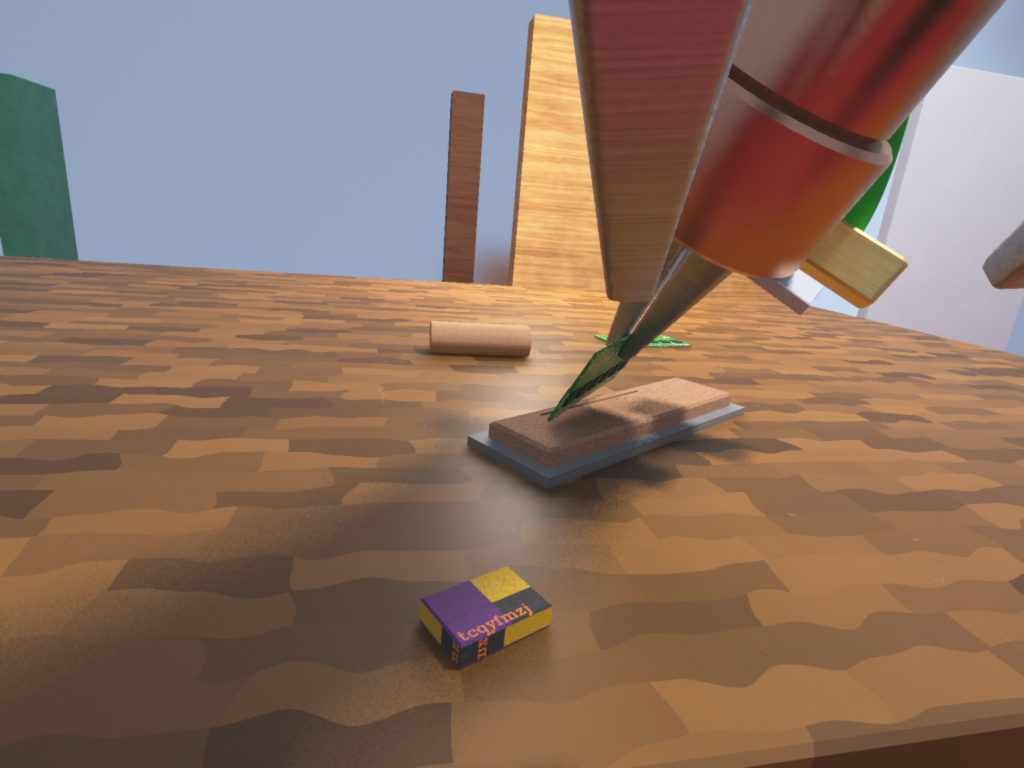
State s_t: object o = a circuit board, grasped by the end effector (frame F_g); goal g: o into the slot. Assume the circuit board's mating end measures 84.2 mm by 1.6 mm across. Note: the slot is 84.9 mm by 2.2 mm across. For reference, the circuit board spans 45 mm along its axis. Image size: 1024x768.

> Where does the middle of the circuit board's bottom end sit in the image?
(584, 396)
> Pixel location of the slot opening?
(593, 401)
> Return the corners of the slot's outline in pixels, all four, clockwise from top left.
(540, 414), (634, 390), (637, 391), (543, 415)
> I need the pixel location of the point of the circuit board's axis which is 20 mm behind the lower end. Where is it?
(604, 370)
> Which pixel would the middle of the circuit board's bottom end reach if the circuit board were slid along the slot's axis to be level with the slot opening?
(583, 403)
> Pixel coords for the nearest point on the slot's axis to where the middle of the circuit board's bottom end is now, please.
(594, 394)
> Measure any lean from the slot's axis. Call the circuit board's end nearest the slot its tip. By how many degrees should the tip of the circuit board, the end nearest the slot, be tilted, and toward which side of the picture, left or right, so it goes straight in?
26° to the right
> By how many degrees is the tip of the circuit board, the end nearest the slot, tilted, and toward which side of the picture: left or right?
26° to the left
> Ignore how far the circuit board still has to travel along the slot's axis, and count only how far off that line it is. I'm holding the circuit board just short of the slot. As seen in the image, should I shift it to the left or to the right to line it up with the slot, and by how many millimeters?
To the right, 5.3 mm
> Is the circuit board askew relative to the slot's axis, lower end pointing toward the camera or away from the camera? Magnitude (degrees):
Away, 15°
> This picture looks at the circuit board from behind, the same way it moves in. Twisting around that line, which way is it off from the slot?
Counterclockwise.
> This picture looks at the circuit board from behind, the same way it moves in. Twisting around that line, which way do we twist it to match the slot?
Clockwise.
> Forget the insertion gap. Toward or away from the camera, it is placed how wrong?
Too much toward the camera
